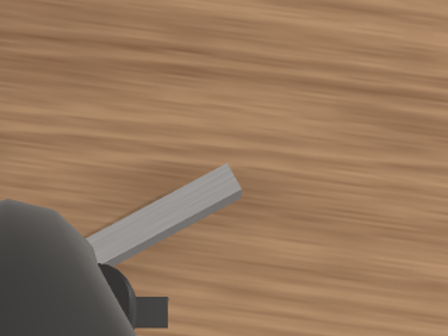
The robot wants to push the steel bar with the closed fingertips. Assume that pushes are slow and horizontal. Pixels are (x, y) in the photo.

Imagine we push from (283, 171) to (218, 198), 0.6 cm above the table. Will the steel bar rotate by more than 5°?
No
